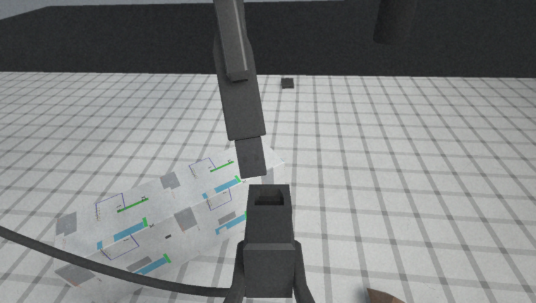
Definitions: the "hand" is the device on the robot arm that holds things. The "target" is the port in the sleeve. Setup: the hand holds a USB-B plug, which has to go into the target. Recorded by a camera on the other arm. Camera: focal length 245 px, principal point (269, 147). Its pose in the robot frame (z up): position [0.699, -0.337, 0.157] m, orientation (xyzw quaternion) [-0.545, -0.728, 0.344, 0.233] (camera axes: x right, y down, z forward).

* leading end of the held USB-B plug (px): (254, 175)
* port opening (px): (269, 196)
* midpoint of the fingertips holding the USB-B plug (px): (243, 85)
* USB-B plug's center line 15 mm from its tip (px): (246, 128)
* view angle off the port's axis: 51 deg
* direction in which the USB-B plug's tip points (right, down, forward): [0.16, 0.99, 0.05]
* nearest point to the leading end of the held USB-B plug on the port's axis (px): (269, 186)
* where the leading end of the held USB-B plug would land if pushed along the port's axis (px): (255, 185)
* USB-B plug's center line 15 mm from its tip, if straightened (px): (253, 132)
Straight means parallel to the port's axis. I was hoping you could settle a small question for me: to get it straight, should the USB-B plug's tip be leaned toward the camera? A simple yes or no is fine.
No
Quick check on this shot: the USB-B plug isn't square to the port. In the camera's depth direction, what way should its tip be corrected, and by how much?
Away from the camera, 25°
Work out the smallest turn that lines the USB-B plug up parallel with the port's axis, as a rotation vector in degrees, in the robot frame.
[-16, 21, -3]
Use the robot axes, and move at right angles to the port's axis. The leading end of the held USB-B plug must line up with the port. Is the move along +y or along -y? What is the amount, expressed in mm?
6.1 mm +y
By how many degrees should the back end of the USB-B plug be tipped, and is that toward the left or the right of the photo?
8°, toward the right.
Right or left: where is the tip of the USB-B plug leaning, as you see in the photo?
right
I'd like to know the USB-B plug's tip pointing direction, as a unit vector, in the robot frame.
[0.54, 0.31, -0.78]
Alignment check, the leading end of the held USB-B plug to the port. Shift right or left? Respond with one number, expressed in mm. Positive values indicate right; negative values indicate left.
4.4
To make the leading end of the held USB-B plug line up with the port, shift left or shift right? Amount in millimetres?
4.4 mm right
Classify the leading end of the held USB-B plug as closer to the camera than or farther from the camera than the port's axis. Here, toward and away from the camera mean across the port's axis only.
farther
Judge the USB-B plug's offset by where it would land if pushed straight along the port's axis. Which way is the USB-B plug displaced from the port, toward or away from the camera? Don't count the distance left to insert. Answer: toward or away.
away
